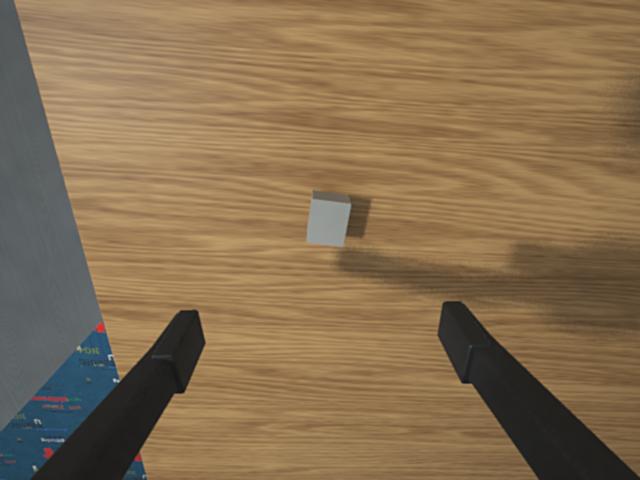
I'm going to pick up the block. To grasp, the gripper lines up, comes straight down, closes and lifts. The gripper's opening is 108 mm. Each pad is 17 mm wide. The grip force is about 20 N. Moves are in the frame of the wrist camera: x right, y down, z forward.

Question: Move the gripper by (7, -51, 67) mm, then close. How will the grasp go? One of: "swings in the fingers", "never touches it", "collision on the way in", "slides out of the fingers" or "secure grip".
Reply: secure grip

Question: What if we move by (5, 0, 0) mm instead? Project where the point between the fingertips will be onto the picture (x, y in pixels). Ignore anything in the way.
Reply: (333, 322)

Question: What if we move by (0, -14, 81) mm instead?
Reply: (321, 273)

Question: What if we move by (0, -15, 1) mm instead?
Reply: (321, 289)

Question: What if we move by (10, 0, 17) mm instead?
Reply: (339, 314)
